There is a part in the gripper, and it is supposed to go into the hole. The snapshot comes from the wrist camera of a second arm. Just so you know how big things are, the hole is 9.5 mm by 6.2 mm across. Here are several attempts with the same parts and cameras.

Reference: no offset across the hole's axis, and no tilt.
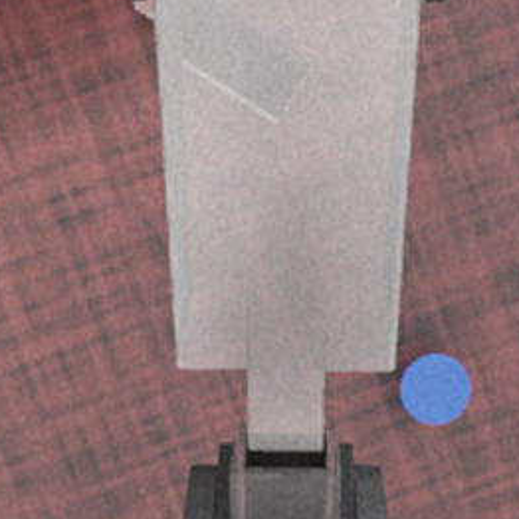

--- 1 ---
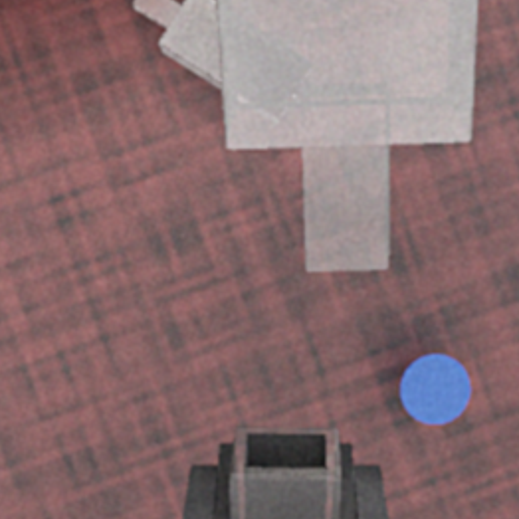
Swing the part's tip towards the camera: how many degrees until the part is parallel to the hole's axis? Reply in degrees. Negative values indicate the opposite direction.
-3

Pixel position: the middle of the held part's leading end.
[346, 260]

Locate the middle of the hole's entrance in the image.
[286, 450]

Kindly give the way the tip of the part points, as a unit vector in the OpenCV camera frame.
[0.04, 0.92, 0.40]

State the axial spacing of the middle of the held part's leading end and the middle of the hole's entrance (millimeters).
24.8

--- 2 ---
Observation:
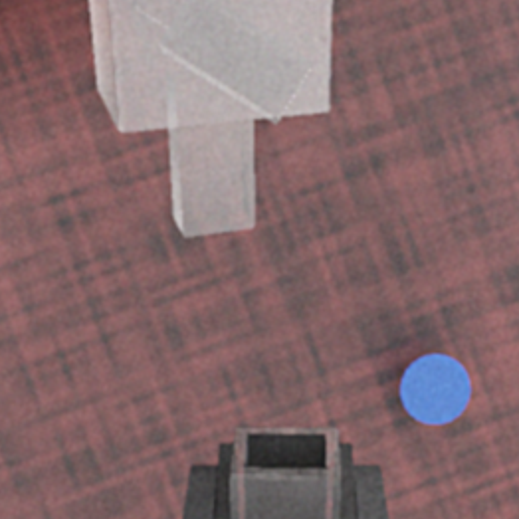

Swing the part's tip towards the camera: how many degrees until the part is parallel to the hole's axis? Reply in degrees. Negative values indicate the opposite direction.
0

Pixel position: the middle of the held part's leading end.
[214, 224]

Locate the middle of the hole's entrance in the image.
[286, 450]

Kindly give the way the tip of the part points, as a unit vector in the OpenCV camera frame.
[0.00, 0.90, 0.45]

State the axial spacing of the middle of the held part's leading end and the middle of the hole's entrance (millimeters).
23.8

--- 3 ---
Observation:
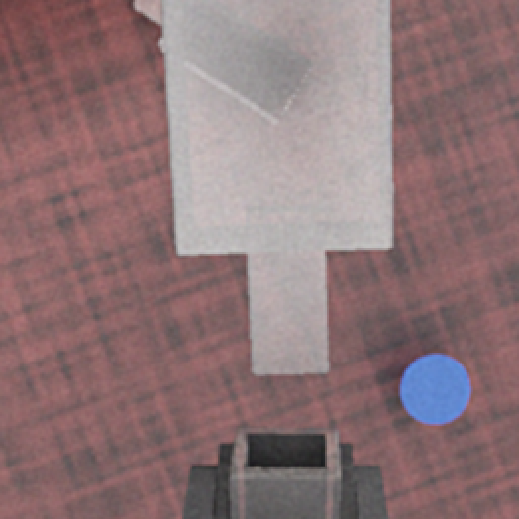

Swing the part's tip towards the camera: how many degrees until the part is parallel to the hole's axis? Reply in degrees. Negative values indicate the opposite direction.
-15

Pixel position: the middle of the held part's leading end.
[291, 367]

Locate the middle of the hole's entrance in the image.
[286, 450]

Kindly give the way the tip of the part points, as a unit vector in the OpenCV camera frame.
[0.04, 0.98, 0.19]

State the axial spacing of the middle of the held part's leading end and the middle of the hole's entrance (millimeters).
10.7

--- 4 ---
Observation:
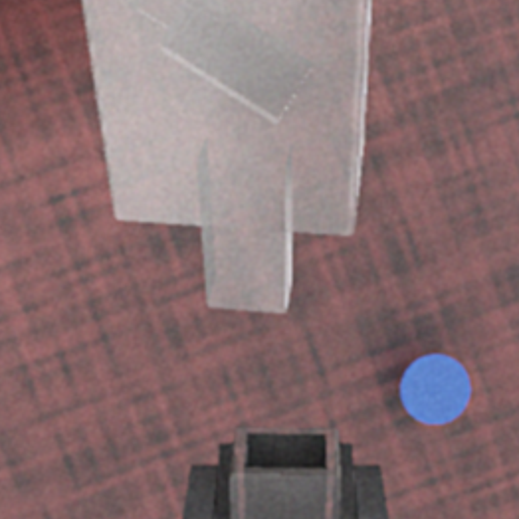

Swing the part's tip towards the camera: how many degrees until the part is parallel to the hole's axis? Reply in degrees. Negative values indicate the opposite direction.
11

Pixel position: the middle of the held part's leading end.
[250, 295]

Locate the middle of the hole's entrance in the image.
[286, 450]

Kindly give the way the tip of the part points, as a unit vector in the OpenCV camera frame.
[0.00, 0.80, 0.60]

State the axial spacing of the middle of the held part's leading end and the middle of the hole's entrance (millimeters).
20.1

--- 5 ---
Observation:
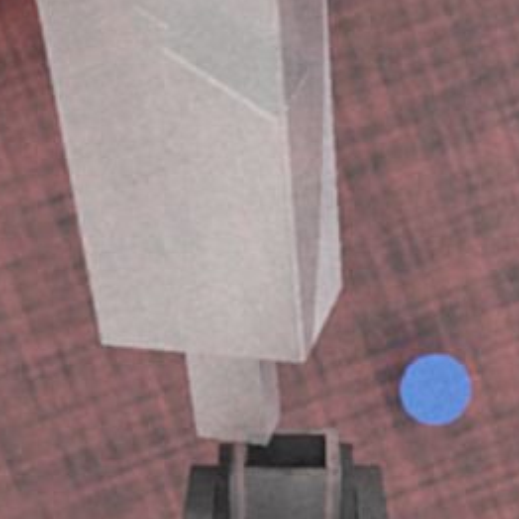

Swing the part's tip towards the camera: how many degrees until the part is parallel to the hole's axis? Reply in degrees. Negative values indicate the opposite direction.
-2

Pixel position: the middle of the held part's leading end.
[239, 428]

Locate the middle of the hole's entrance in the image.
[286, 450]

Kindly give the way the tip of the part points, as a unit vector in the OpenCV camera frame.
[0.07, 0.91, 0.41]

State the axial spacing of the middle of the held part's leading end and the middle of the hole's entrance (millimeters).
3.6

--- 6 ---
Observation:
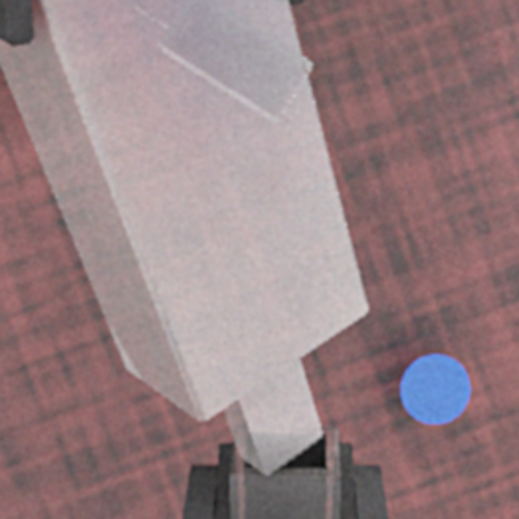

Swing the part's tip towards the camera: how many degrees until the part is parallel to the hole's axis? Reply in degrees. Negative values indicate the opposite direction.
-1

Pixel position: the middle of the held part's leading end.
[282, 447]

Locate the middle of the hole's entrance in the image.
[286, 450]

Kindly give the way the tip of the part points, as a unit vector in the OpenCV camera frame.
[0.26, 0.87, 0.42]

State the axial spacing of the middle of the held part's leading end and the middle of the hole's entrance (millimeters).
1.9

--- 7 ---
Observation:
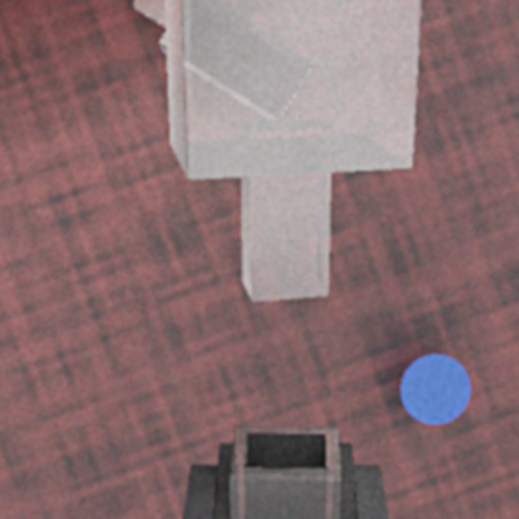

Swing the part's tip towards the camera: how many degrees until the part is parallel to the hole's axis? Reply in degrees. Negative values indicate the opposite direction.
-8

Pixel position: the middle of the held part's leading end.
[284, 290]

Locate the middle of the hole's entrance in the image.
[286, 450]

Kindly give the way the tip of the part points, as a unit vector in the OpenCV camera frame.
[0.00, 0.95, 0.32]

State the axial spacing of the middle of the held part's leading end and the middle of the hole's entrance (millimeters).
20.3
